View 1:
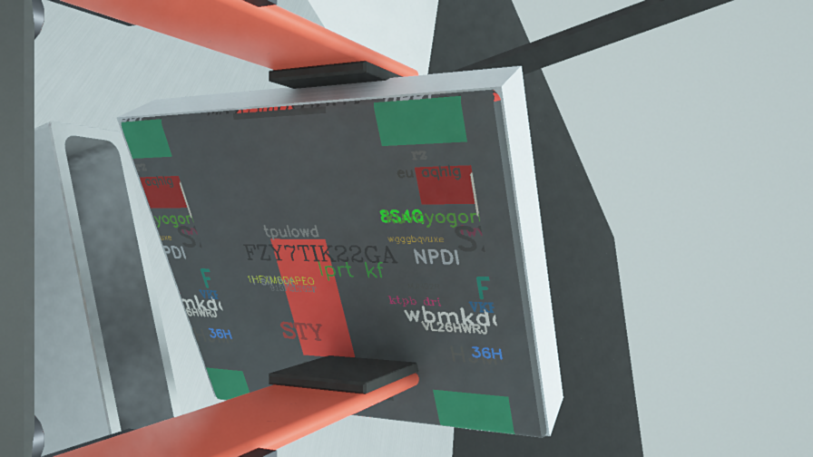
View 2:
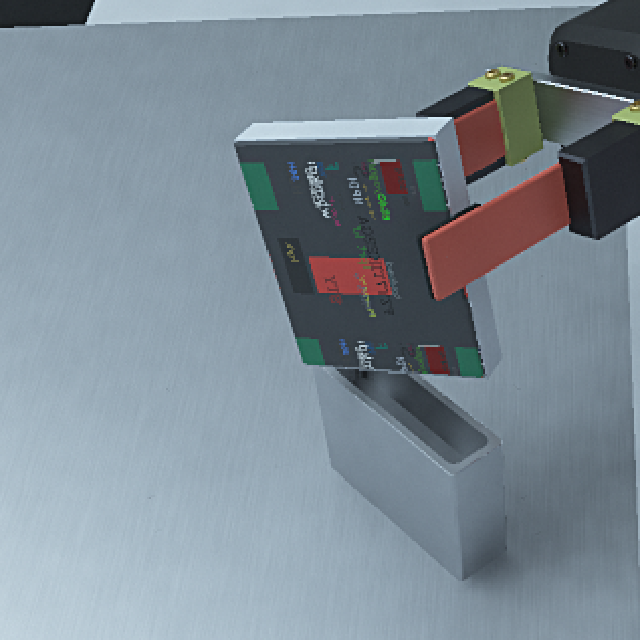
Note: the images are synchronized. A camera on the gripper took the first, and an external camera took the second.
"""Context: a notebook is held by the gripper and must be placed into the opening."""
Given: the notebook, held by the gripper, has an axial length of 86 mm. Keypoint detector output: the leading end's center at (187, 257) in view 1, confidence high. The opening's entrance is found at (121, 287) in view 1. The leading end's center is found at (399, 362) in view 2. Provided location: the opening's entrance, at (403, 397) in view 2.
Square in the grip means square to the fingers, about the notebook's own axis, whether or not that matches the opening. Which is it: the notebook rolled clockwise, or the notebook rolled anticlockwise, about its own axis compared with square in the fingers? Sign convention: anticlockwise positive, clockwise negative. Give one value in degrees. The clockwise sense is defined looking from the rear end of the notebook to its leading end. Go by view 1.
26
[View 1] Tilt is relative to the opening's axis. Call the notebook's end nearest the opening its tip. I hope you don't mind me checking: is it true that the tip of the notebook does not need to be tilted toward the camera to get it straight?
No
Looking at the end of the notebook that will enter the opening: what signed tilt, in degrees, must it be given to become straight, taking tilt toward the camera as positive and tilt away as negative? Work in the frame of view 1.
4°
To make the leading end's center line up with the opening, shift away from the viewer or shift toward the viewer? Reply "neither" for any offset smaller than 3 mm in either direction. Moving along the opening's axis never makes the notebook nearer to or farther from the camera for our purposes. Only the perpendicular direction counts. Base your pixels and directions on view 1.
neither
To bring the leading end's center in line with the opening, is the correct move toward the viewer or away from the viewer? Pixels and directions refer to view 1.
Toward
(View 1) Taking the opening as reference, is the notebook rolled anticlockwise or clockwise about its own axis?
Anticlockwise
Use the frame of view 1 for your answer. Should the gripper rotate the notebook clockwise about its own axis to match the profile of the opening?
Yes
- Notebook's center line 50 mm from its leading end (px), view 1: (371, 261)
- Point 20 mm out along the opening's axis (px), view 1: (183, 268)
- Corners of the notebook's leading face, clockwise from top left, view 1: (117, 119), (155, 101), (243, 368), (215, 398)
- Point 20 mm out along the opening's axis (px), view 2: (398, 357)
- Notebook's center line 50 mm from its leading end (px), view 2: (366, 233)
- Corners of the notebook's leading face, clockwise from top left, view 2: (320, 347), (500, 358), (485, 378), (303, 365)
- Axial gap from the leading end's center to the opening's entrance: 20.5 mm
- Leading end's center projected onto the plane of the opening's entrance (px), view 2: (404, 403)
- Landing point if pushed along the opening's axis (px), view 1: (123, 277)
